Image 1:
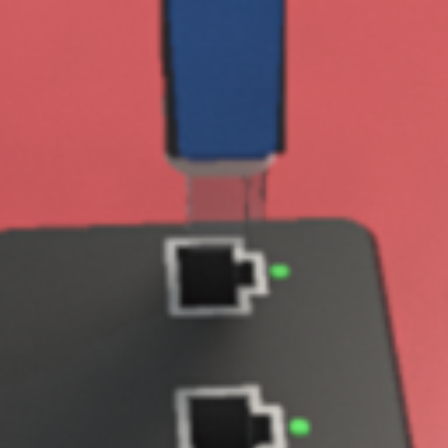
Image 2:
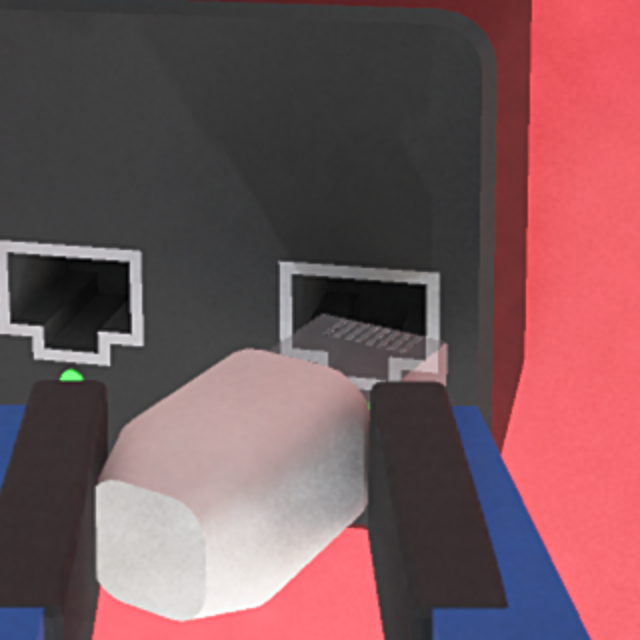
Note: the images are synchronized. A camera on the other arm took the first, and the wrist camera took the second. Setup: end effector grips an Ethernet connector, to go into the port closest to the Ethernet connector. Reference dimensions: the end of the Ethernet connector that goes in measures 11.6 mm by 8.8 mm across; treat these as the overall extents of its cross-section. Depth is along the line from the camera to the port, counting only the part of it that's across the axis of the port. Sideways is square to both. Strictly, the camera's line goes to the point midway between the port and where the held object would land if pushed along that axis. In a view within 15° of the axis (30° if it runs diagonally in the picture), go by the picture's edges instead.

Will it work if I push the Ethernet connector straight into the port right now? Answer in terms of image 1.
No. Swing the Ethernet connector's rear end 16° away from the viewer, pivoting on its tip. Move the Ethernet connector 1 mm to the left and 4 mm toward the viewer. Then slide it straight in.
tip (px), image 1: (215, 210)
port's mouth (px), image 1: (207, 275)
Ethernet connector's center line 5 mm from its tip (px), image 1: (216, 185)
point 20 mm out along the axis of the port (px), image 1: (207, 138)
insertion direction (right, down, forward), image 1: [-0.02, 0.79, 0.61]
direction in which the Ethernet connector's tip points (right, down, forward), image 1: [-0.05, 0.59, 0.81]
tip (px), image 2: (384, 363)
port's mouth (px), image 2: (358, 316)
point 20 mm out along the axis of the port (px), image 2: (308, 411)
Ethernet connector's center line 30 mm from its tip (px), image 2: (187, 517)
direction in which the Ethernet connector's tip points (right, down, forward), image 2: [0.52, -0.19, 0.83]
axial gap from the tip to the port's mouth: 7 mm
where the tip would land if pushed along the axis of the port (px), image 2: (398, 332)
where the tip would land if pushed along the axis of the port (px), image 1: (215, 256)
